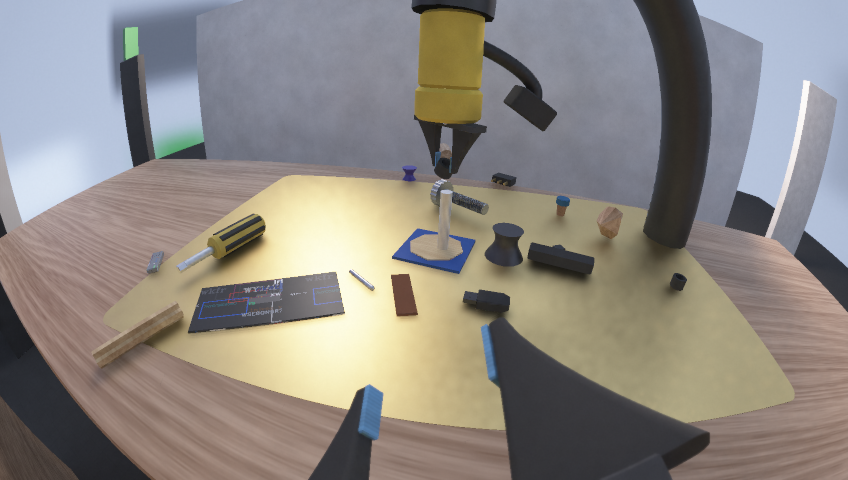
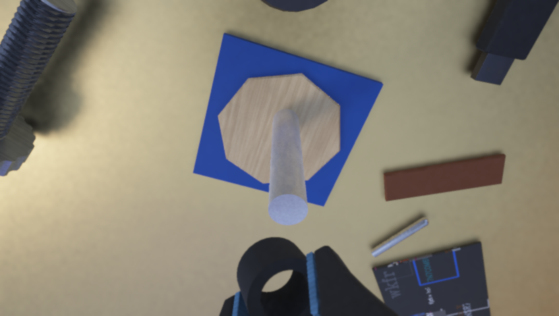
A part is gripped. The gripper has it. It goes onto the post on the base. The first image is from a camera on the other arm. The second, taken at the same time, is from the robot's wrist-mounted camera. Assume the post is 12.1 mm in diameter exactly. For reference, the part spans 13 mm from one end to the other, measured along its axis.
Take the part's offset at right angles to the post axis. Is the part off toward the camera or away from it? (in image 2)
away

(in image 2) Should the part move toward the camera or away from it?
toward

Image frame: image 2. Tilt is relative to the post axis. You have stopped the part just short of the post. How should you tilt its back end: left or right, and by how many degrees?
Left, 18°

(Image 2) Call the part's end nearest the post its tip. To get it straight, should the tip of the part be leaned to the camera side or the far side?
Lean it 22° to the camera side.

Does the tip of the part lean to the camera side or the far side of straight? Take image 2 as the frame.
It leans to the far side, by 22°.

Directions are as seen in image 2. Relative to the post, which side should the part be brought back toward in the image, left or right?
Right

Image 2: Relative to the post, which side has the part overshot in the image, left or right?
Left
